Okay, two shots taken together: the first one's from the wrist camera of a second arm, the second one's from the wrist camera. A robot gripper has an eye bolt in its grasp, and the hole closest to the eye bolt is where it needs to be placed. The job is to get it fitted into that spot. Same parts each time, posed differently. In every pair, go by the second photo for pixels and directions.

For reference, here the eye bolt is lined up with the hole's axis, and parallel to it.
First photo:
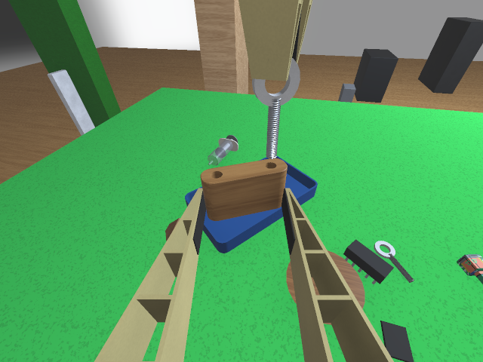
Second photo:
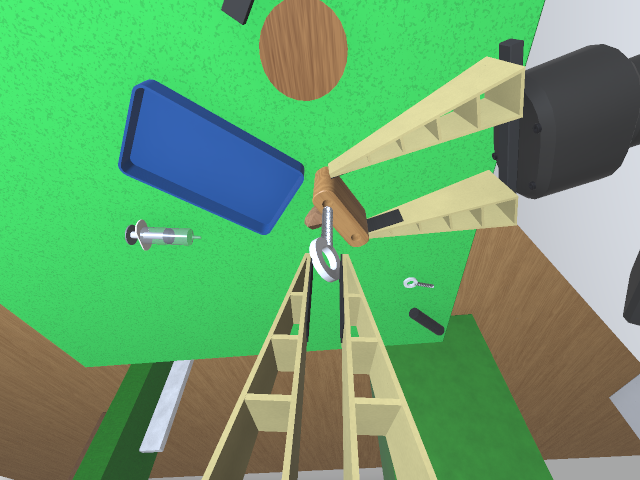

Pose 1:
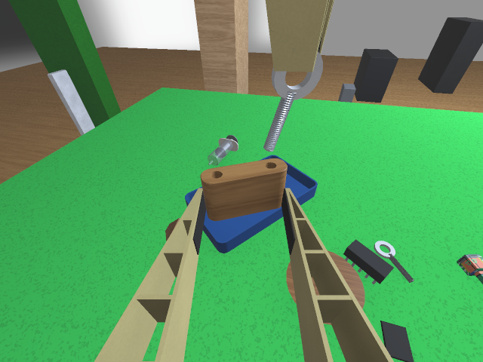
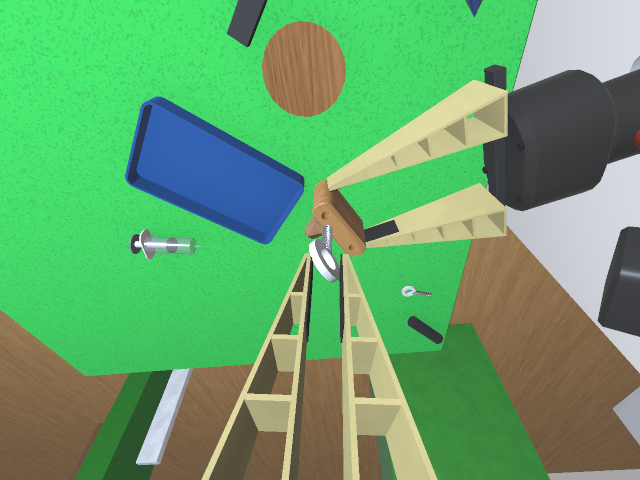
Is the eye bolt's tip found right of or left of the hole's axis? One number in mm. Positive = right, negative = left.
0.8
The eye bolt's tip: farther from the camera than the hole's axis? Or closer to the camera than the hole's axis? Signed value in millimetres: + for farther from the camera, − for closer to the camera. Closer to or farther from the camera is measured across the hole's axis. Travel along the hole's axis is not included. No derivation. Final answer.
1.6
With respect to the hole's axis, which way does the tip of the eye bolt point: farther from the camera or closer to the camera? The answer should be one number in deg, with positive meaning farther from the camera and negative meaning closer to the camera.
15.5
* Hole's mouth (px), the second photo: [326, 216]
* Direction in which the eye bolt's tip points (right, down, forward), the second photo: [0.05, -0.41, 0.91]
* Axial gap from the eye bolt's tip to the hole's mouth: 10.9 mm

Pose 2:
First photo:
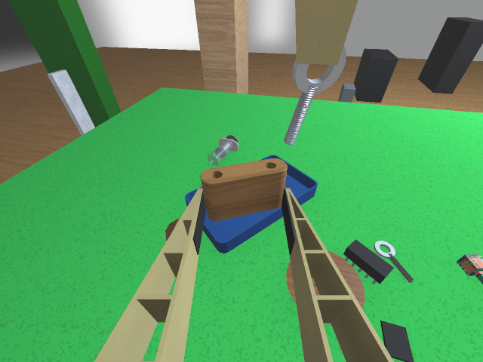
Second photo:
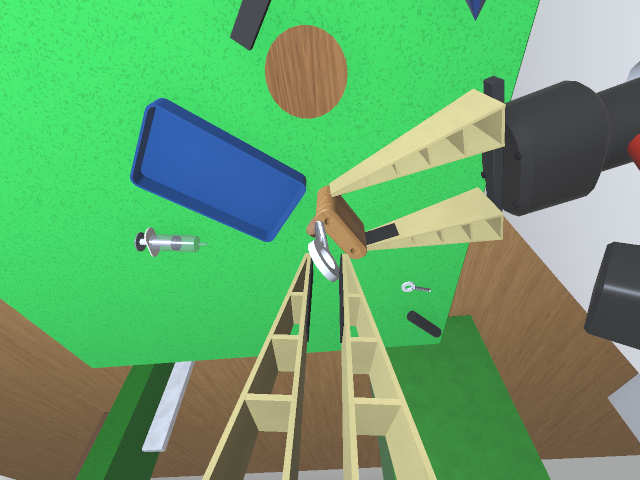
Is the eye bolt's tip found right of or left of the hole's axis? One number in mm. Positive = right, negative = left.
-6.1
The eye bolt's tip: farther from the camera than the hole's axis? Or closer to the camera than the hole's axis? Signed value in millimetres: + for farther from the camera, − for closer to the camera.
-7.5
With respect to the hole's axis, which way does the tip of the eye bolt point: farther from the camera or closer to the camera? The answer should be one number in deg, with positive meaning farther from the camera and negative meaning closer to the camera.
13.9
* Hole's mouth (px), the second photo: [329, 221]
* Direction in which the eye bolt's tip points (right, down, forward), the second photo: [-0.08, -0.47, 0.88]
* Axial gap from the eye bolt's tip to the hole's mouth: 13.3 mm
